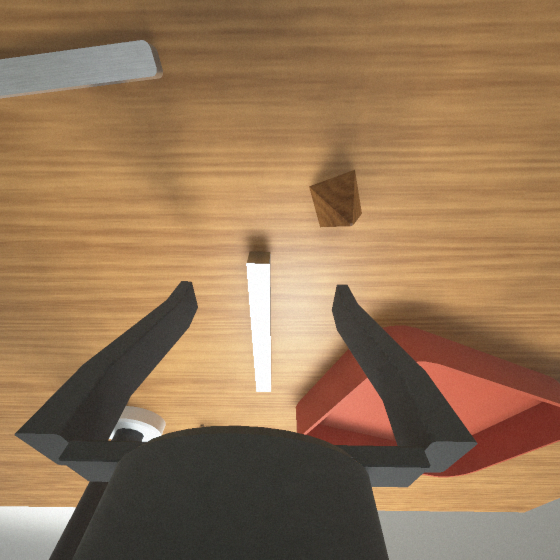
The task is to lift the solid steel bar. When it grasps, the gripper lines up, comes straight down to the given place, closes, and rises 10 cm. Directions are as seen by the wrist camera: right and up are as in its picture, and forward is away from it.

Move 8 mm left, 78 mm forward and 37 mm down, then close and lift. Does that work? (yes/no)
yes
